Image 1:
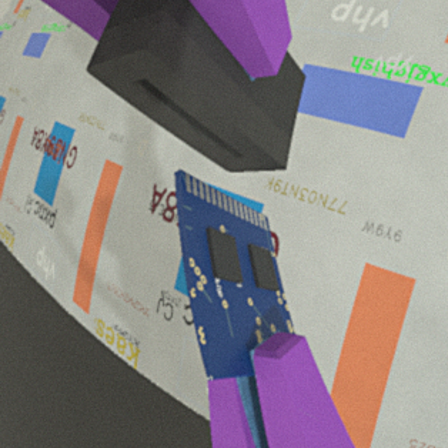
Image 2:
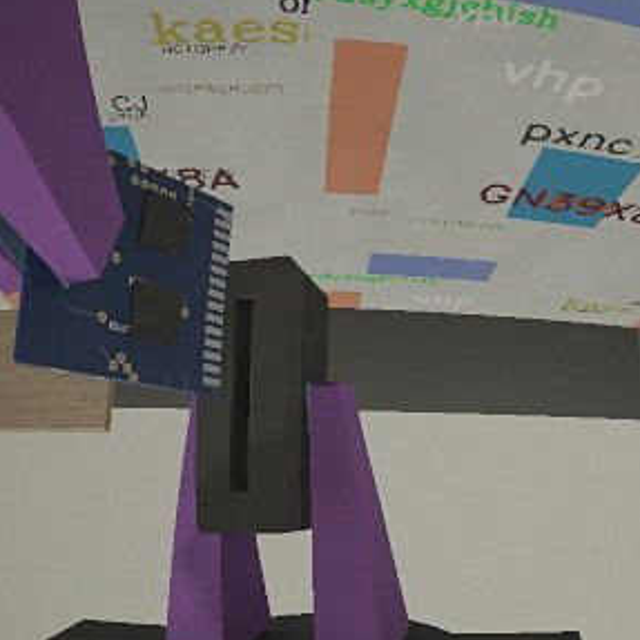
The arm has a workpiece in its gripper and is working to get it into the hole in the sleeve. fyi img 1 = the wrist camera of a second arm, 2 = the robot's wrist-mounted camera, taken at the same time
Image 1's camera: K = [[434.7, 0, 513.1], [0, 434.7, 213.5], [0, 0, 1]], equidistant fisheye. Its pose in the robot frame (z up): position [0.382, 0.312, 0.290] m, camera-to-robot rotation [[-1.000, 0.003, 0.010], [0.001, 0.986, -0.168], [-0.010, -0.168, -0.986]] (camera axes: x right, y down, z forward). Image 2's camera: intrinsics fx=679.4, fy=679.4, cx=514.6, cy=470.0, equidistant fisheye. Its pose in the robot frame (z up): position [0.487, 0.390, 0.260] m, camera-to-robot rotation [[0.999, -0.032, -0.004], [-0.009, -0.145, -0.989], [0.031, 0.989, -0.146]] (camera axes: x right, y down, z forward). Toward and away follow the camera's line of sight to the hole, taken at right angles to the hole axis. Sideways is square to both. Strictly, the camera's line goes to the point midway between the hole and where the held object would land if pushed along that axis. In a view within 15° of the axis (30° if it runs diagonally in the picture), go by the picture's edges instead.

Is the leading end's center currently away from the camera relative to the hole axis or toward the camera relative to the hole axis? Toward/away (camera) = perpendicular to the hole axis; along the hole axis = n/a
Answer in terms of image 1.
away
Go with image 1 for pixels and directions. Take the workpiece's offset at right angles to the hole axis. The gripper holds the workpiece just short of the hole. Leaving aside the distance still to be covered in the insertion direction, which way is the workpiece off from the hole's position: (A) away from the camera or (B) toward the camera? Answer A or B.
A
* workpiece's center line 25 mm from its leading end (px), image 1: [248, 316]
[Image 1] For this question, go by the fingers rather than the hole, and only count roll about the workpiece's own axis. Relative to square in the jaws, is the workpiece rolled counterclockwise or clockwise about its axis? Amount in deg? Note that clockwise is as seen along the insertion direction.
clockwise, 0.1 degrees
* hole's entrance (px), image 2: [240, 392]
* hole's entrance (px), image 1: [196, 126]
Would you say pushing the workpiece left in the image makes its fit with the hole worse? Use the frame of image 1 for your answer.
No
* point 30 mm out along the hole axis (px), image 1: [166, 291]
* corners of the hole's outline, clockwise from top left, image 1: [134, 83], [145, 80], [246, 159], [236, 160]
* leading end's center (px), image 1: [226, 196]
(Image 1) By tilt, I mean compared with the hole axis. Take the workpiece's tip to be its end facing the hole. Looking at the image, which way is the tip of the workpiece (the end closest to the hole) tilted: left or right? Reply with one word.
left
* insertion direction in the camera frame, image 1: [0.00, -0.96, 0.27]
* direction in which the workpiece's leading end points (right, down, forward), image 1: [-0.37, -0.90, 0.24]
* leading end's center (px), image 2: [222, 298]
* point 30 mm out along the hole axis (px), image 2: [152, 357]
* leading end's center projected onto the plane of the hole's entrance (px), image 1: [234, 154]
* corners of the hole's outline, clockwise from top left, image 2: [237, 298], [252, 296], [247, 491], [232, 491]
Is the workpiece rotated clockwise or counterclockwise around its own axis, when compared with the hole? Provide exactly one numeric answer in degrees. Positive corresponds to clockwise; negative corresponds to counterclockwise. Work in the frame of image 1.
0.0
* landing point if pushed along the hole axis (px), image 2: [244, 313]
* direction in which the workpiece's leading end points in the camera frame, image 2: [0.37, 0.04, 0.93]
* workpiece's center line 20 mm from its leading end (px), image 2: [125, 267]
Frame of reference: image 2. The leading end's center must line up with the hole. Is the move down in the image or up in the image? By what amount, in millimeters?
down, 12.1 mm
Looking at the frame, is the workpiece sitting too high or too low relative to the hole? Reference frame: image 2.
Too high
